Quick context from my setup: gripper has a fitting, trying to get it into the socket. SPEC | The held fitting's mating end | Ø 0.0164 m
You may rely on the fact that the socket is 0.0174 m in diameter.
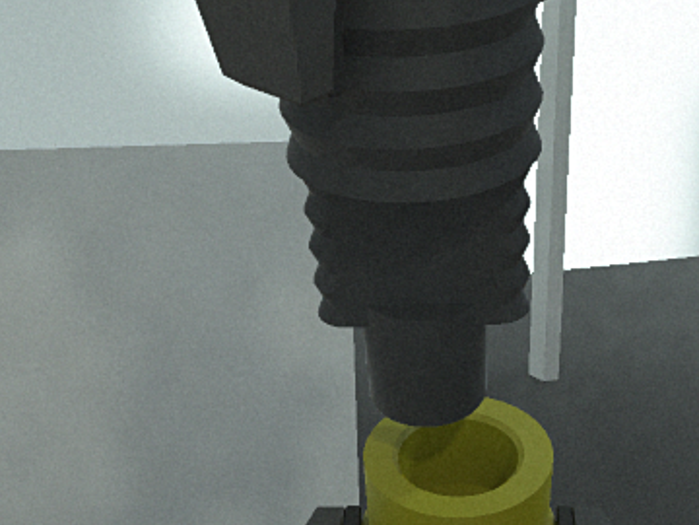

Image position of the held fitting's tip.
x=428, y=393
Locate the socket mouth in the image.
x=458, y=452
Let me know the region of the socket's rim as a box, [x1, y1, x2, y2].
[397, 415, 518, 492]
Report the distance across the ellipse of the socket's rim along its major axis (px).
121 px
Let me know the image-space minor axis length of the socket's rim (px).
78 px
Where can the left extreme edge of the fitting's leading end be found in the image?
x=373, y=395
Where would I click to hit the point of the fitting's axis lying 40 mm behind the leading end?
x=411, y=104
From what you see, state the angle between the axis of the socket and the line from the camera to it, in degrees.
50°
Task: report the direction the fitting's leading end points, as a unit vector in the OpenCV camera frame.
[0.03, 0.74, 0.67]
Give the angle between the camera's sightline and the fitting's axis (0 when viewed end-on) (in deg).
54°
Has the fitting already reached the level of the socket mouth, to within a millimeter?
No
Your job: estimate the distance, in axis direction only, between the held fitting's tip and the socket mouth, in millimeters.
8.4 mm
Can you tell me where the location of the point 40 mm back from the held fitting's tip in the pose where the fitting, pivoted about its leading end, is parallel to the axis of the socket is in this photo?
x=420, y=107
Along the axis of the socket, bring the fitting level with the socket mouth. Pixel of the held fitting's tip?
x=430, y=440
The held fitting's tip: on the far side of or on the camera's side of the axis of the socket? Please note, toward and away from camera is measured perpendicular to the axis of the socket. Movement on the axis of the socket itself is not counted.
Far side
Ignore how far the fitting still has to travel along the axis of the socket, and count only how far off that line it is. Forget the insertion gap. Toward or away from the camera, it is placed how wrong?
Too far away from the camera
